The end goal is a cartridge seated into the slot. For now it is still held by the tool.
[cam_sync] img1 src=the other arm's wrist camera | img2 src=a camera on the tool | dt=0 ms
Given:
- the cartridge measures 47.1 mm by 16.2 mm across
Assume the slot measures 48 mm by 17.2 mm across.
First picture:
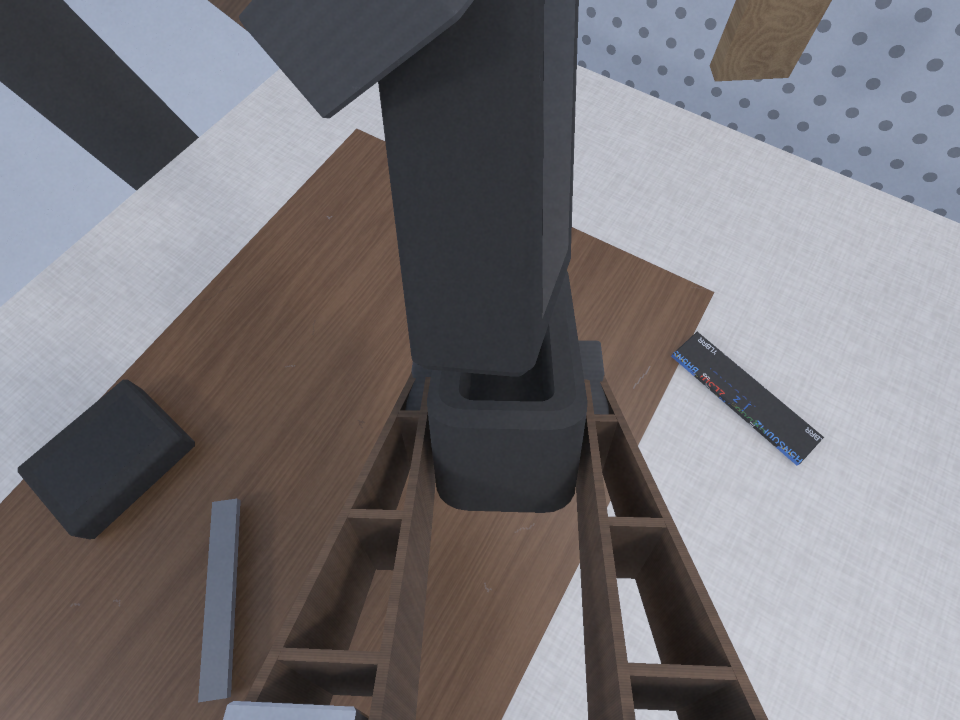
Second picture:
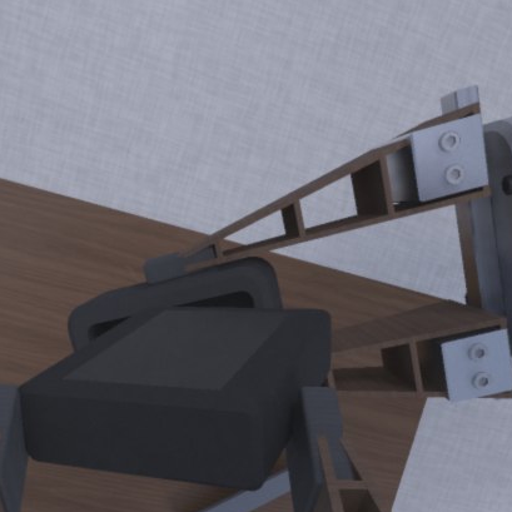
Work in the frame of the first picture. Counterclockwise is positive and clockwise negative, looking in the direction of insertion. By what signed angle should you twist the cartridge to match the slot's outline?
+11°
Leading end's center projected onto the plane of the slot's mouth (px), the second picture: (241, 324)
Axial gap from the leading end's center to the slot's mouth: 17.0 mm
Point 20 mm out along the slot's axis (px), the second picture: (154, 355)
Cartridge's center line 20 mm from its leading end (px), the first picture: (502, 177)
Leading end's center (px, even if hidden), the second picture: (233, 338)
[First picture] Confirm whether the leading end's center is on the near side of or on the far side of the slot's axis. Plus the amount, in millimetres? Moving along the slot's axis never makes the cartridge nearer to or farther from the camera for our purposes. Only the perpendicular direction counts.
Near side, 19.7 mm
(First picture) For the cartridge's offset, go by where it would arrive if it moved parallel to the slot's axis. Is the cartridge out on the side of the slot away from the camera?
No
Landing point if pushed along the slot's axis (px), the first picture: (505, 384)
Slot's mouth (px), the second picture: (171, 338)
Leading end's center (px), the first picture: (506, 306)
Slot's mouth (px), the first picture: (507, 321)
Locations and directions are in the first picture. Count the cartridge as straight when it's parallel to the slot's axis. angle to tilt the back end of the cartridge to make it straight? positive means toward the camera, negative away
+11°
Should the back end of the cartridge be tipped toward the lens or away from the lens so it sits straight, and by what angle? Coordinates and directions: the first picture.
Toward the lens, 11°
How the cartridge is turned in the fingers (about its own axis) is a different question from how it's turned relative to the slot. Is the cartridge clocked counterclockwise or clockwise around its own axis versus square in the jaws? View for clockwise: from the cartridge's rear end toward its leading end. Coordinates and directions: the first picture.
Counterclockwise
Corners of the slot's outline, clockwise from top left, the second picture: (85, 326), (250, 288), (264, 351), (100, 382)
